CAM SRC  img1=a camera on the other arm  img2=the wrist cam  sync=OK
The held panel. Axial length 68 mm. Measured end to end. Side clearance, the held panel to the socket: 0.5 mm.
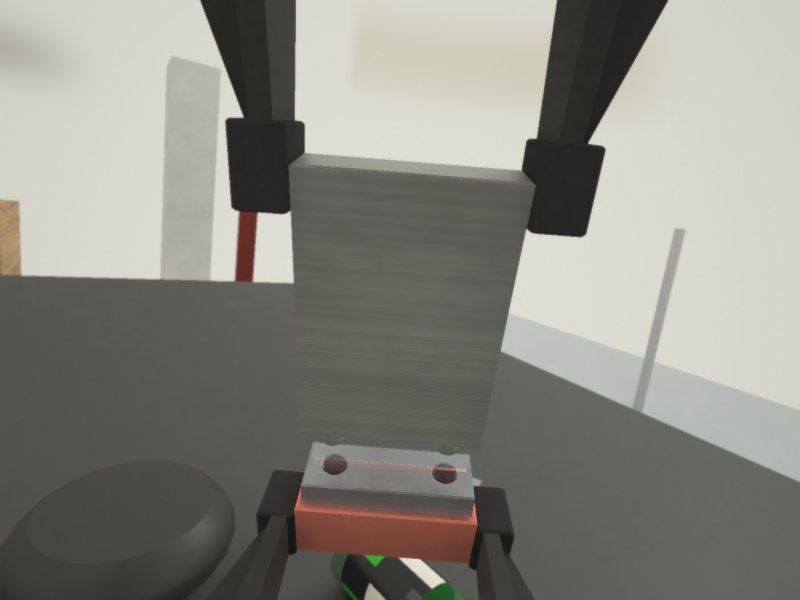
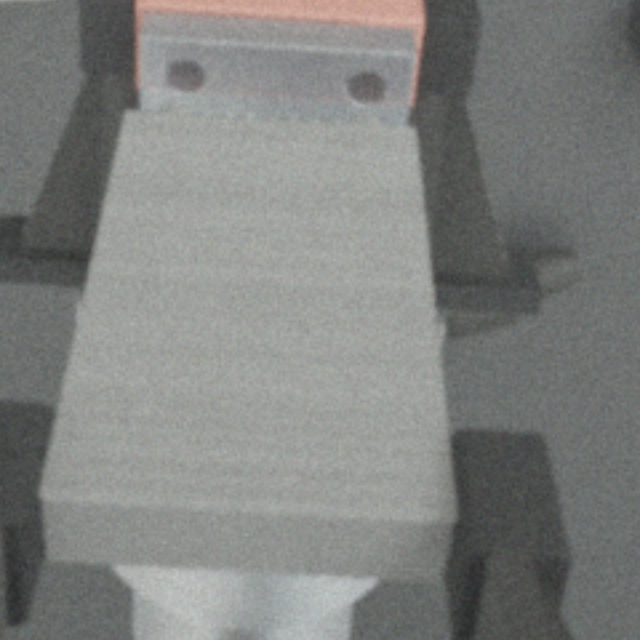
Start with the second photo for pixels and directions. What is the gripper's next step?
It's lined up and straight, so push it straight in.
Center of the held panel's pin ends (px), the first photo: (389, 444)
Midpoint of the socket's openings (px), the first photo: (389, 468)
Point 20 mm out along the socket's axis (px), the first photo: (394, 409)
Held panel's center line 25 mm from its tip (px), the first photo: (396, 363)
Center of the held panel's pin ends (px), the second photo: (270, 119)
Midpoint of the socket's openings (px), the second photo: (275, 83)
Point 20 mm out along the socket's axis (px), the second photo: (270, 168)
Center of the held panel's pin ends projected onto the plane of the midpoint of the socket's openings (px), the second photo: (272, 84)
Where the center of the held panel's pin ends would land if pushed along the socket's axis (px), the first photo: (387, 469)

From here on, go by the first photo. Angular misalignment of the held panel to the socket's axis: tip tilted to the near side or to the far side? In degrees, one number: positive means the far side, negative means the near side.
0
